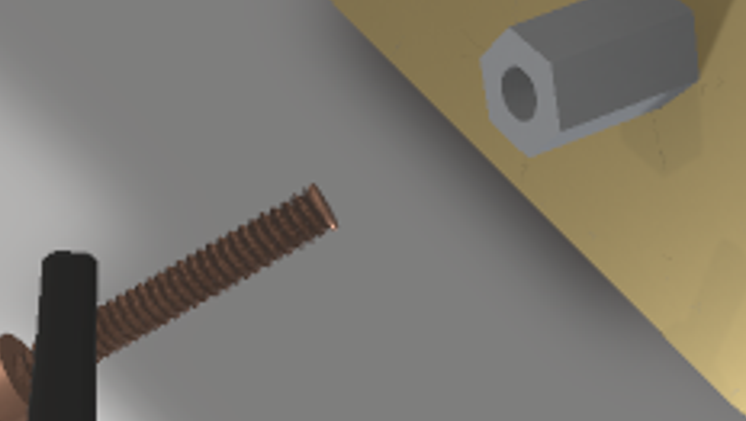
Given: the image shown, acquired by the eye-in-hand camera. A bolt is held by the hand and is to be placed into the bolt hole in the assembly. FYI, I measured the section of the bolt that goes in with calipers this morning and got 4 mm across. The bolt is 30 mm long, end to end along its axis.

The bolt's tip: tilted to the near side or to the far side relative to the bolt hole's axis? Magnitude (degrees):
27 degrees to the near side

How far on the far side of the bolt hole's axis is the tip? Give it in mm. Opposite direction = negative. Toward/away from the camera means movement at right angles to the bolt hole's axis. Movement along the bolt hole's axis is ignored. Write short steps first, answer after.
Tip at (326, 205), bolt hole at (518, 93)
Gap along the axis ≈ 21.5 mm
Pushed straight in, it lands at (583, 108)
Its miss has a component of 56.5 px to the near side
Scale that way ≈ 7.72 px/mm
Offset = 56.5 / 7.72 = 7.3 mm
=> -7.3

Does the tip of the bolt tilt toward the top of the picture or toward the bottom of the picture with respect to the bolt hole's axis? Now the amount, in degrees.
10 degrees up

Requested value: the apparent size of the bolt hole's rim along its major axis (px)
57

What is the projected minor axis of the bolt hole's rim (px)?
33

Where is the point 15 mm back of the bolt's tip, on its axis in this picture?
(152, 304)

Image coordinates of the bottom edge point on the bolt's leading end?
(339, 228)

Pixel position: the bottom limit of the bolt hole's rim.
(527, 120)
